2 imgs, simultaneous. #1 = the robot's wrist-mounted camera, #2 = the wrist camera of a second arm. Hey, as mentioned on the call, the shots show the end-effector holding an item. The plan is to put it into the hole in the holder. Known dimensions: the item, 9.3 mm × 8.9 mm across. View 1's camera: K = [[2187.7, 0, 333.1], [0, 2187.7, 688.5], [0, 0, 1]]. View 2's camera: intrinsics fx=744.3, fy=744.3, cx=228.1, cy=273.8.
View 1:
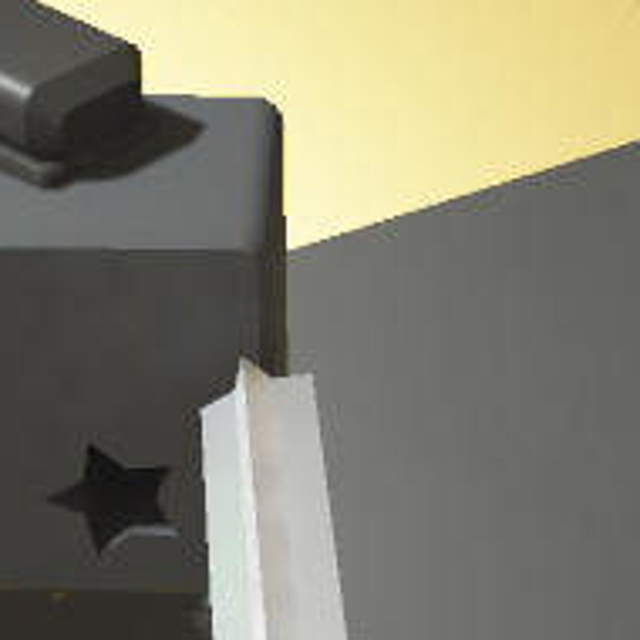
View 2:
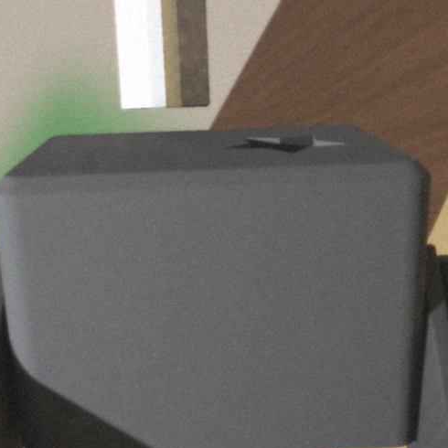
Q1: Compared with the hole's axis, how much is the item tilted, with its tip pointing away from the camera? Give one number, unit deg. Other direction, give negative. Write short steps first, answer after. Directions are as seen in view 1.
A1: If it were straight, the item would be seen about 33° from end-on
It's seen about 32° from end-on
Its rear end leans 33 - 32 = 1° towards the camera, so its tip points away from the camera
So: 1
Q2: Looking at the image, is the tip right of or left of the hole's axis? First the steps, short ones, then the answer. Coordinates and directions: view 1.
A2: Tip at x=262, y=405, hole at x=116, y=501
Gap along the axis ≈ 2.4 mm
Pushed straight in, it lands at x=263, y=389
Its miss has a component of 131.9 px right
Scale that way ≈ 12.22 px/mm
Offset = 131.9 / 12.22 = 10.8 mm
So: right
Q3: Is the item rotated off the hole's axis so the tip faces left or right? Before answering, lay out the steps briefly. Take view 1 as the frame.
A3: Tip at x=262, y=405
20 mm back along its center line: x=276, y=553
If it were straight, that would be at x=250, y=554
The difference has a component of 25.6 px right
At about 13.79 px/mm, that's 25.6 / 13.79 = 1.9 mm
Its rear end leans asin(1.9 / 20) = 5° that way, so its tip points left
So: left
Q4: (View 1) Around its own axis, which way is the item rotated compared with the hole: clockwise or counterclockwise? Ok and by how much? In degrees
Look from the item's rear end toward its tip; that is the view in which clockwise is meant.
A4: 0°
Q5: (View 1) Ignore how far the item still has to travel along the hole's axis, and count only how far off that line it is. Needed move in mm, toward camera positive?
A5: -12.8 mm
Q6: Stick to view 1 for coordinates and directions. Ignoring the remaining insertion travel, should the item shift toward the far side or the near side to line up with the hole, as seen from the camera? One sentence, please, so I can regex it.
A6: It should shift toward the far side.
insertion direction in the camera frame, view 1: [0.02, -0.64, 0.77]
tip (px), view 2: x=167, y=108
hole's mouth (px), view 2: x=284, y=143
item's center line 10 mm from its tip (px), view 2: x=161, y=11
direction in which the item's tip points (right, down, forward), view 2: [0.04, 0.97, 0.22]
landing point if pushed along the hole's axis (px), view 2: x=168, y=130
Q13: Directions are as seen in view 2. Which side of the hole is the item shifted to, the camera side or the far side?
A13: The far side, 12.0 mm.
